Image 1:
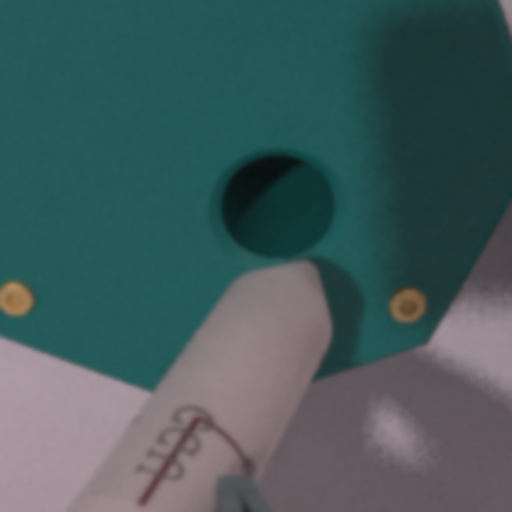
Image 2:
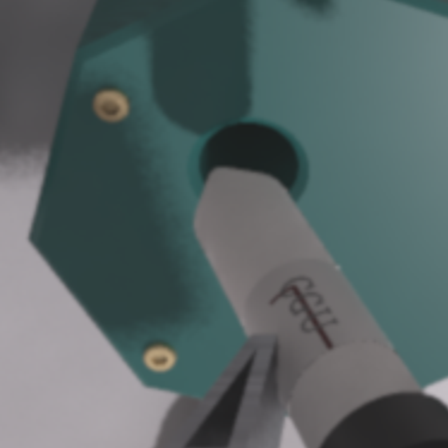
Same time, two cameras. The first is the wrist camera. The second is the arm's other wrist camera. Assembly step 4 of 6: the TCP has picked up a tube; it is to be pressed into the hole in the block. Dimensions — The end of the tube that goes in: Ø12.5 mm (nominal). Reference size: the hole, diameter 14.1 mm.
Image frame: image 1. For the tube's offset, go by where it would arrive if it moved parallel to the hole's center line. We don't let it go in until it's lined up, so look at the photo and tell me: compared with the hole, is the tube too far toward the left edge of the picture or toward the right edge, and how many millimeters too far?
Toward the right edge, 2.6 mm
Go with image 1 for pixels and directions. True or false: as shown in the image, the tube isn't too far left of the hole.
True
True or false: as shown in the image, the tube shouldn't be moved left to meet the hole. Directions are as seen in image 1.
False
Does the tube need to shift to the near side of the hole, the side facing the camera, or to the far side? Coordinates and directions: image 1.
near
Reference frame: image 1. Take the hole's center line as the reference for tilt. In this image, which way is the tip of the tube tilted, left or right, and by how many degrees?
Right, 19 degrees
